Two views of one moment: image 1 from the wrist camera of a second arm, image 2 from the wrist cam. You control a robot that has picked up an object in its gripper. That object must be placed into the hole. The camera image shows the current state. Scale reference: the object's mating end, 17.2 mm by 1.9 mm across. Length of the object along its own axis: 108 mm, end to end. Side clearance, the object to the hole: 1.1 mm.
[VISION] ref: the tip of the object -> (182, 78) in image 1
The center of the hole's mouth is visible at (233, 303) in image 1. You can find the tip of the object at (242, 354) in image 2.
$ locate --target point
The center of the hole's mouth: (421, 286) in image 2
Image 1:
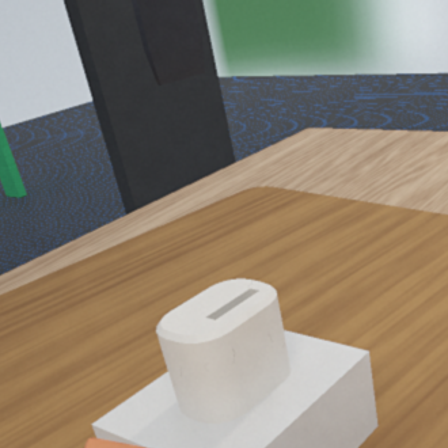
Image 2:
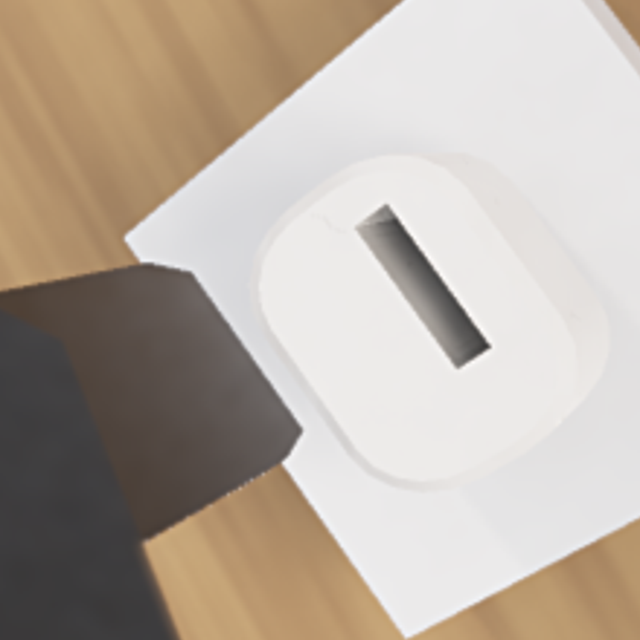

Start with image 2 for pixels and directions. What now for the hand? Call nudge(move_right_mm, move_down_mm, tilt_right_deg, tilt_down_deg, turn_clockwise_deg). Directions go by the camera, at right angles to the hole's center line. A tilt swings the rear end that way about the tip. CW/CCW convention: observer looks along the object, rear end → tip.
nudge(-0.3, 0.0, 0, 0, 0)
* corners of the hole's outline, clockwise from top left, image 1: (205, 317), (250, 288), (260, 290), (215, 320)
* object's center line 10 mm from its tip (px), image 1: (172, 34)
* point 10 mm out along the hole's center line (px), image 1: (226, 272)
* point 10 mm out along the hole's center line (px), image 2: (400, 294)
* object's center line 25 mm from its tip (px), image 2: (115, 401)
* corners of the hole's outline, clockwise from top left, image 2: (353, 227), (386, 201), (492, 347), (456, 370)
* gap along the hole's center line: 62.5 mm
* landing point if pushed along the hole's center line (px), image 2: (425, 286)
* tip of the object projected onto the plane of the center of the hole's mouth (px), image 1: (233, 304)
